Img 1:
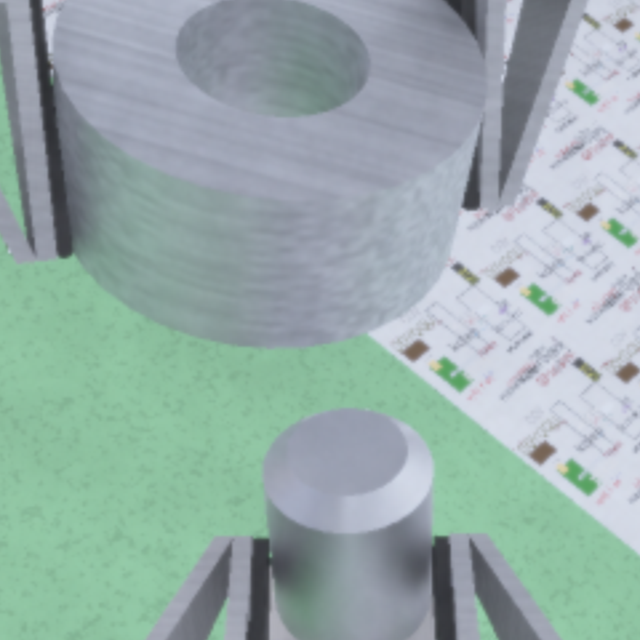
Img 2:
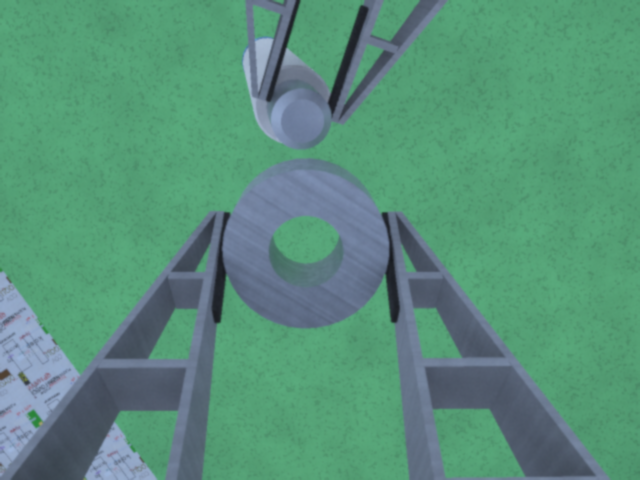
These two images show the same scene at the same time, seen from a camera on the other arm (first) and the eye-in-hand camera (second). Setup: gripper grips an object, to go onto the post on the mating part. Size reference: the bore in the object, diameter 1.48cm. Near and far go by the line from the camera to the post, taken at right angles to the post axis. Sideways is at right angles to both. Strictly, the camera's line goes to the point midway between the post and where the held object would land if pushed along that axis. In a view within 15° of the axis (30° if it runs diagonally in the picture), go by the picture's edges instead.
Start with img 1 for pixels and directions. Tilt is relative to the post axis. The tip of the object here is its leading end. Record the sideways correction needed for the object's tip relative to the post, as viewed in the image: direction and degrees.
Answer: Right, 8°
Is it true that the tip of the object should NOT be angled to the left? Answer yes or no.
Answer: yes
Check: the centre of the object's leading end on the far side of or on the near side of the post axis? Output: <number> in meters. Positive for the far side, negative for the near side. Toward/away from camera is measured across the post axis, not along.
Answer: +0.0225
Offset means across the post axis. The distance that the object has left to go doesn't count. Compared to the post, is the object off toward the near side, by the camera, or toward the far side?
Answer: Toward the far side, 22.5 mm.
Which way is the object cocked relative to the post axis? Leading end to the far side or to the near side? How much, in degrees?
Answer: 4 deg to the far side
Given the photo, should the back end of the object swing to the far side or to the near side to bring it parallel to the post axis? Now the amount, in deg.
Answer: 4 deg to the far side
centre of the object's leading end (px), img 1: (258, 207)
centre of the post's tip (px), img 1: (347, 450)
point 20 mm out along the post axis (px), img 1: (338, 243)
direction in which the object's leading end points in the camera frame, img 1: [-0.13, 0.59, 0.79]
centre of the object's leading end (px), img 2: (306, 231)
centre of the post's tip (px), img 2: (302, 121)
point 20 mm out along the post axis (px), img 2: (315, 142)
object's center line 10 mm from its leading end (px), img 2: (306, 244)
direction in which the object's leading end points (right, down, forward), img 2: [-0.02, -0.28, 0.96]
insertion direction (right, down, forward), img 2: [-0.15, -0.38, 0.91]
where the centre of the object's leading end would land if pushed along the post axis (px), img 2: (302, 221)
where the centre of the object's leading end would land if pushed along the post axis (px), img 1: (264, 268)
